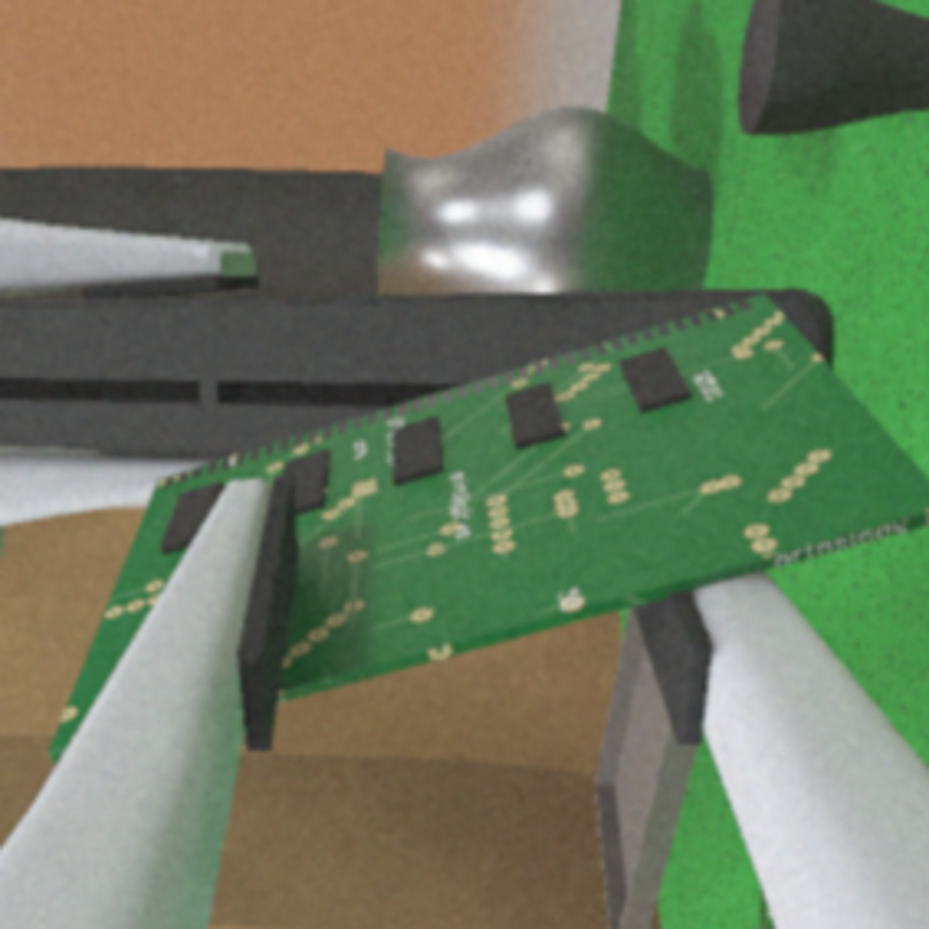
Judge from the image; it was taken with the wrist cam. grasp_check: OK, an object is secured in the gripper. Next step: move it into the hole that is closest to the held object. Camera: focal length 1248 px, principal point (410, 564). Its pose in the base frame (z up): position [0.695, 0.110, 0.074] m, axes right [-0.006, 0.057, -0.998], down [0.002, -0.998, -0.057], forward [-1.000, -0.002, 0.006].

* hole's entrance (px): (475, 397)
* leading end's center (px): (451, 394)
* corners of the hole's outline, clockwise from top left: (216, 380), (781, 387), (780, 416), (217, 405)
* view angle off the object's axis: 21°
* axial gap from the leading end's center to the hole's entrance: 16.3 mm
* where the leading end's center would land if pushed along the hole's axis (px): (490, 383)
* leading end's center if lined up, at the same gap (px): (435, 409)

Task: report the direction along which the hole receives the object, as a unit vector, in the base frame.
[-0.91, 0.24, -0.34]

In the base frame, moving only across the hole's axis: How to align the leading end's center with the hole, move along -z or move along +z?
+z

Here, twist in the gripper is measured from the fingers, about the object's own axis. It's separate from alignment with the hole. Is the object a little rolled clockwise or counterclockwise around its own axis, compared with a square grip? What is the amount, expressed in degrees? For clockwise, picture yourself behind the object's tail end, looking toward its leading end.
counterclockwise, 17°

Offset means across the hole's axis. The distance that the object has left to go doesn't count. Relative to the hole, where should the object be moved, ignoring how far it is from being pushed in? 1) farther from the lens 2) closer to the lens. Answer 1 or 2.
1

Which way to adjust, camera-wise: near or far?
Far.

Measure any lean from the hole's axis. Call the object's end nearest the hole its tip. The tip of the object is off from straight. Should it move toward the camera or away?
toward

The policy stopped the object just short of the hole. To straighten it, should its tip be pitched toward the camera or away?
Its tip should be pitched toward the camera.

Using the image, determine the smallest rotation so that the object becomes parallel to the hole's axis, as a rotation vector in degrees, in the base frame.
[-10, -20, 13]

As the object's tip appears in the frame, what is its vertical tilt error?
Tip tilted up

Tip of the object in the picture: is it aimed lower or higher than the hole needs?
higher

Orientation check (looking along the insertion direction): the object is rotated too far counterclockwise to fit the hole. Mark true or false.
True

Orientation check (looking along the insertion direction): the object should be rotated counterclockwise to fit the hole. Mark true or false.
False

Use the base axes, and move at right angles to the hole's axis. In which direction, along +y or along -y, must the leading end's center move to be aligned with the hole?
-y

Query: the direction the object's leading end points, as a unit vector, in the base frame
[-0.88, 0.48, 0.04]
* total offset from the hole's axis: 3.0 mm
